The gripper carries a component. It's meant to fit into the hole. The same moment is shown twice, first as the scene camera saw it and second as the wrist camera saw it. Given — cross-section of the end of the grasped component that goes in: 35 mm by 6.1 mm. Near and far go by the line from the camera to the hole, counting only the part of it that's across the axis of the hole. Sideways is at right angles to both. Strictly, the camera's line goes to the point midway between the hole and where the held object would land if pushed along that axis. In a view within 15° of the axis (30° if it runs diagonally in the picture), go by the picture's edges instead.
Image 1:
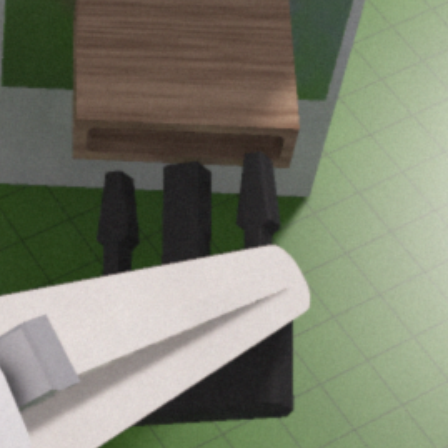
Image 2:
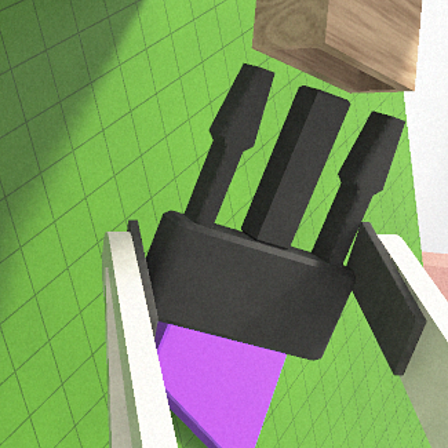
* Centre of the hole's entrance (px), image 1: [184, 144]
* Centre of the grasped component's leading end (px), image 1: [187, 167]
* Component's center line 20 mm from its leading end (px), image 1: [186, 271]
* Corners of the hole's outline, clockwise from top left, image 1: [87, 127], [285, 135], [279, 160], [85, 152]
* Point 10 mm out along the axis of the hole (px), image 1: [186, 187]
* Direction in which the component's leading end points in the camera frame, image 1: [0.04, -0.95, 0.30]
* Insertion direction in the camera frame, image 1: [0.02, -0.81, 0.59]
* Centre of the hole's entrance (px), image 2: [339, 71]
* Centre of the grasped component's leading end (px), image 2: [325, 92]
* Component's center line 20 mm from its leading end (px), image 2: [281, 197]
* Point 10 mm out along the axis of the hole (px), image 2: [334, 128]
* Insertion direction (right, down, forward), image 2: [0.10, -0.99, 0.04]
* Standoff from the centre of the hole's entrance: 3.5 mm
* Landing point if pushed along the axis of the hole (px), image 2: [327, 73]
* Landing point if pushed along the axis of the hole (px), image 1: [187, 152]
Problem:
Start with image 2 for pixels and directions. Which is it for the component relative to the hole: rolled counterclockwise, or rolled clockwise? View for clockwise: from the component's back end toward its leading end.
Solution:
Counterclockwise
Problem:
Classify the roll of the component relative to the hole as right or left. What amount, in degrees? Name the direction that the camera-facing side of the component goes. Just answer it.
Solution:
31° left
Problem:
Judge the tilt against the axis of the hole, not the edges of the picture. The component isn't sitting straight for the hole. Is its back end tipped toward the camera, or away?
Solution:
Away
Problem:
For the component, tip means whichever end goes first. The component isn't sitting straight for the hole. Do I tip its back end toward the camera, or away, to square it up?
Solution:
Toward
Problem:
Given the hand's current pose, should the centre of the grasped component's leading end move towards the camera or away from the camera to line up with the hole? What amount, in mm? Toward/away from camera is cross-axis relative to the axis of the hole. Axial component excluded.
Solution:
1.7 mm towards
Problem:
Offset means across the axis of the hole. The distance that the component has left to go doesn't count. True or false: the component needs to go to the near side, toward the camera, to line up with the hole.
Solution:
True
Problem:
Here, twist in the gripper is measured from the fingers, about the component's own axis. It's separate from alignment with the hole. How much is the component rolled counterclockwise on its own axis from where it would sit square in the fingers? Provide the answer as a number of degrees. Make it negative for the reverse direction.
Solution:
-12
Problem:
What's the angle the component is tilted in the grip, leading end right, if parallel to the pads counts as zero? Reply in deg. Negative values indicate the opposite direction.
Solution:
+18
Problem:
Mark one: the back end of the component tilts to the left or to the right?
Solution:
left
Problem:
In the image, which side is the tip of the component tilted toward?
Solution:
Right
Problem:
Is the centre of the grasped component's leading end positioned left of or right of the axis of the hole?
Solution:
Left
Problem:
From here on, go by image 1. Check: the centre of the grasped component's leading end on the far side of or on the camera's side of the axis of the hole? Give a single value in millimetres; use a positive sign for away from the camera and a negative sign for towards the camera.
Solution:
+2.5
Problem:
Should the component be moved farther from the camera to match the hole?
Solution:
No
